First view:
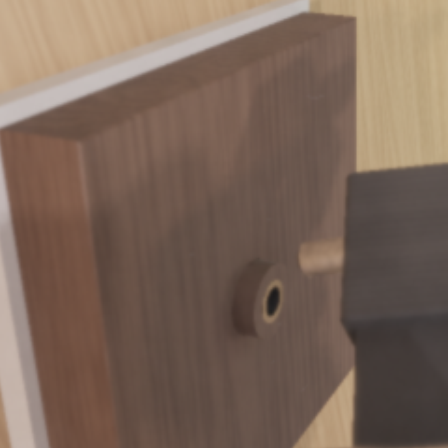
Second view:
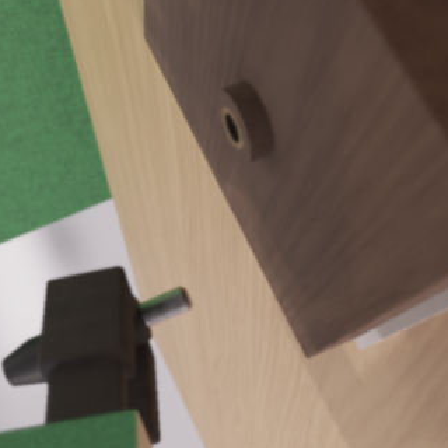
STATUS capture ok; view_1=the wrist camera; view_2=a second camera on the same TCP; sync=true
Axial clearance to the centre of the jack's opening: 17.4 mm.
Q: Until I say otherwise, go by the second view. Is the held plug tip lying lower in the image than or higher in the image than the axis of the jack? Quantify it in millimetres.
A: 27.2 mm lower
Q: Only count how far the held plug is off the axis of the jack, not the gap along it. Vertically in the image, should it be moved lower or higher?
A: Higher
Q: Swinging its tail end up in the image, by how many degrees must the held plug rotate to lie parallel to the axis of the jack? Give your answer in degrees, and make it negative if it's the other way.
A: 2
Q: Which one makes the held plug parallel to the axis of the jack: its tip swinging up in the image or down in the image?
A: Down
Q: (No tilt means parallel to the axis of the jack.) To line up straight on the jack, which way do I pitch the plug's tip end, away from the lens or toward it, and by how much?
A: Away from the lens, 17°
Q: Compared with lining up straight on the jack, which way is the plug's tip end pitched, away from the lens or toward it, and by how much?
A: Toward the lens, 17°
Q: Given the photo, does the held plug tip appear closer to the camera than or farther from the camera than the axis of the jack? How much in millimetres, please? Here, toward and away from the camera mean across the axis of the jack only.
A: 15.2 mm farther
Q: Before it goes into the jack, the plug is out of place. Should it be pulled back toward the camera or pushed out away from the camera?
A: Pulled back
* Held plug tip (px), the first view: [302, 259]
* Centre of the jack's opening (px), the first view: [273, 301]
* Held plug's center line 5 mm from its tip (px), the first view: [331, 256]
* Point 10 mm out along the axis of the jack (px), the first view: [320, 310]
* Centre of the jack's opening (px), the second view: [232, 128]
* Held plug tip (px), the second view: [188, 296]
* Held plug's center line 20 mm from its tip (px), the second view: [103, 332]
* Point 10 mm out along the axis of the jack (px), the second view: [183, 148]
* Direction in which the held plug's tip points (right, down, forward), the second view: [0.88, -0.40, -0.23]
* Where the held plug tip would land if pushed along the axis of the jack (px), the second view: [265, 264]
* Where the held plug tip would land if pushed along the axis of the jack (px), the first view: [203, 242]
